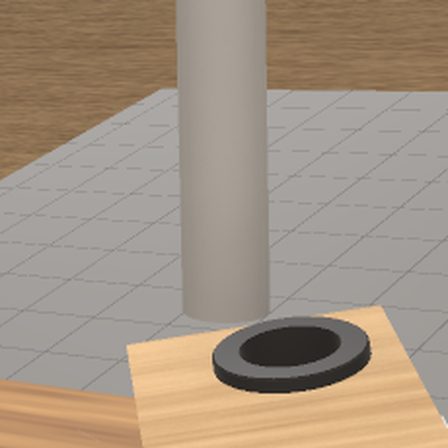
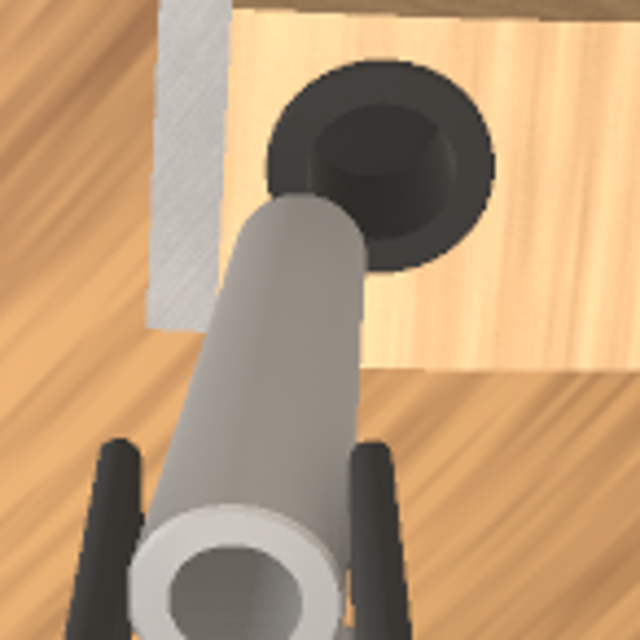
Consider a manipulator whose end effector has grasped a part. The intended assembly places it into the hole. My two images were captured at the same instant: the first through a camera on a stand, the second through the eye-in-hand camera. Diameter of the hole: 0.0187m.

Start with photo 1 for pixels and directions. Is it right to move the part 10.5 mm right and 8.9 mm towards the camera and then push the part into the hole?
No. Swing the part's rear end 8° left and 4° towards the camera, pivoting on its tip. Then make that move, and guide it straight in.
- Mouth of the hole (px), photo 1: (289, 346)
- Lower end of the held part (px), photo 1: (226, 310)
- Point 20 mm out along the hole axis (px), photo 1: (273, 242)
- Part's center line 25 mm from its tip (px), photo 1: (223, 179)
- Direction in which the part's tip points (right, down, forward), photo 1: [0.03, 0.99, 0.12]
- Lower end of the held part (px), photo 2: (299, 256)
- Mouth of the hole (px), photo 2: (381, 172)
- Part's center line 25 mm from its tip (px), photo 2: (288, 318)
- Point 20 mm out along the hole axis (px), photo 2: (389, 235)
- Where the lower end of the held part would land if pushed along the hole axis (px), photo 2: (299, 240)
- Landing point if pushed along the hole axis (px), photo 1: (230, 335)
